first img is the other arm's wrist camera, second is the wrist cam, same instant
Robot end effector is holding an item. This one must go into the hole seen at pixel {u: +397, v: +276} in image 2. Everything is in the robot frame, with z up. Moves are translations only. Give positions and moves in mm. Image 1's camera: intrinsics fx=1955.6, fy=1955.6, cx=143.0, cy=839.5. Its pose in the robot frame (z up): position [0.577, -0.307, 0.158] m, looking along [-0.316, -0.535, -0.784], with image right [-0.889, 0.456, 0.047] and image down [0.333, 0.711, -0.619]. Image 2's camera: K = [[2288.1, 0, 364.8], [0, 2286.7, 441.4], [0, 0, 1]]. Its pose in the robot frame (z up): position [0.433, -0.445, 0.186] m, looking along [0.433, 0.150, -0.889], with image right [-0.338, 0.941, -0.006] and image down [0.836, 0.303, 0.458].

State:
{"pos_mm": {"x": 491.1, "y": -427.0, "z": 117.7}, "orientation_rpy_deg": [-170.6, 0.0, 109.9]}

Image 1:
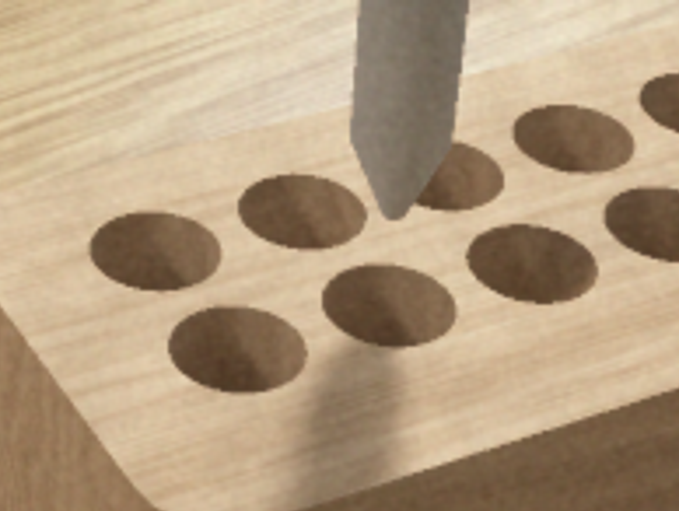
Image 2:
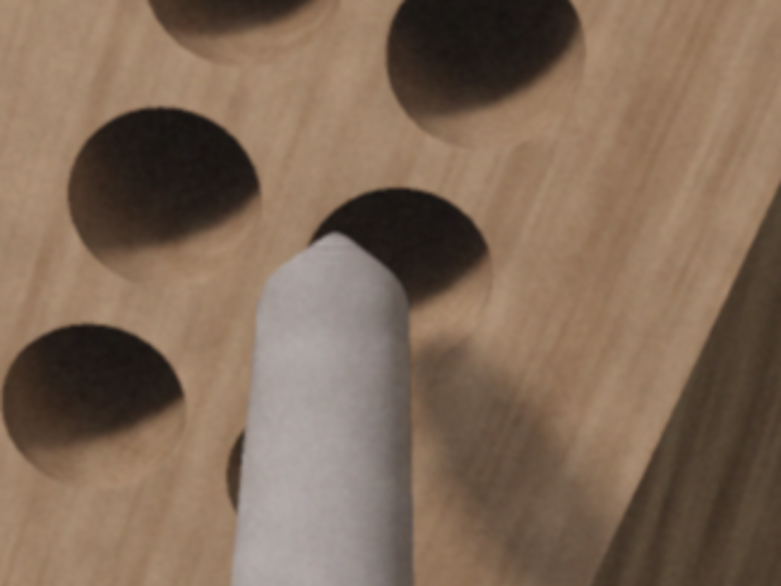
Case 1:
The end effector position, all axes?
{"x": 491.1, "y": -427.0, "z": 117.7}

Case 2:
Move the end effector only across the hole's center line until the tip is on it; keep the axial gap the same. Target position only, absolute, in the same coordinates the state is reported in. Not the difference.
{"x": 493.7, "y": -422.0, "z": 117.7}

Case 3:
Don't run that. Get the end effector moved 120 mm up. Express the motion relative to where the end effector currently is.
{"x": 0.0, "y": 0.0, "z": 120.0}
